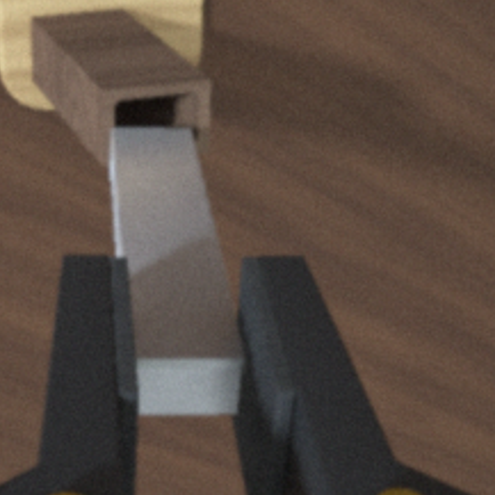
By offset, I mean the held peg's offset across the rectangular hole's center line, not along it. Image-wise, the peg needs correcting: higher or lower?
Higher

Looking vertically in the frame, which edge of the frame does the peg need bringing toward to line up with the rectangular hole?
The top edge

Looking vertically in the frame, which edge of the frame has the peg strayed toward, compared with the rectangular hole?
The bottom edge

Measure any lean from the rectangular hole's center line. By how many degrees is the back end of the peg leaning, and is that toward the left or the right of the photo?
17°, toward the left.

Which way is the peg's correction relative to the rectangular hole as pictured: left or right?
Right

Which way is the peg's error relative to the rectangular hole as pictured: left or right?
Left

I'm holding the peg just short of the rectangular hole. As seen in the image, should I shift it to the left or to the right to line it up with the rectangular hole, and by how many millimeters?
To the right, 2.1 mm
